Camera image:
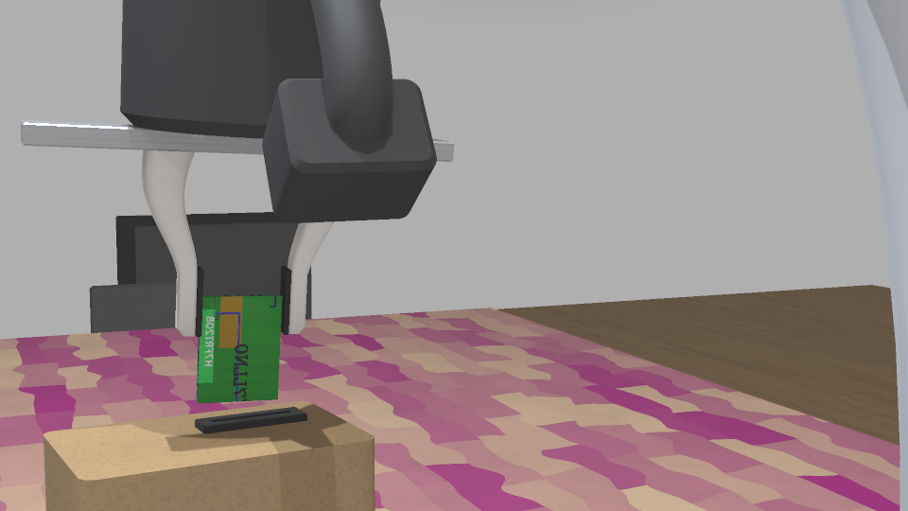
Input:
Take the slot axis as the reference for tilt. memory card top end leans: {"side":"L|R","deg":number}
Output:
{"side":"R","deg":3}
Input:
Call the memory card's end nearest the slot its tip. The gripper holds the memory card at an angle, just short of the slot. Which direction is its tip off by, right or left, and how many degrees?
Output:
Left, 3 degrees
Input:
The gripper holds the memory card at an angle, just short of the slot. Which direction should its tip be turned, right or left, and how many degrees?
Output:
Right, 3 degrees
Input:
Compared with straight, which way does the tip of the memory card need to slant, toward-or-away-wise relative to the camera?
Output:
Toward the camera
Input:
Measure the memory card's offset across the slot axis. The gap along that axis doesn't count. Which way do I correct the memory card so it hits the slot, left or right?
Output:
right
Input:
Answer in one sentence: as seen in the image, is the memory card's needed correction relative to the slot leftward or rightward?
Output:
Its needed correction is rightward.
